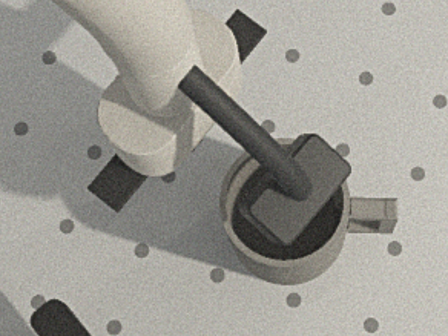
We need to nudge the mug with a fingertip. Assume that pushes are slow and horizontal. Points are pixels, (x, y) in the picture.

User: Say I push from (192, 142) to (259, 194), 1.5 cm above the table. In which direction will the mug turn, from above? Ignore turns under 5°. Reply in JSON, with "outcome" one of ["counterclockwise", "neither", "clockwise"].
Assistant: {"outcome": "neither"}
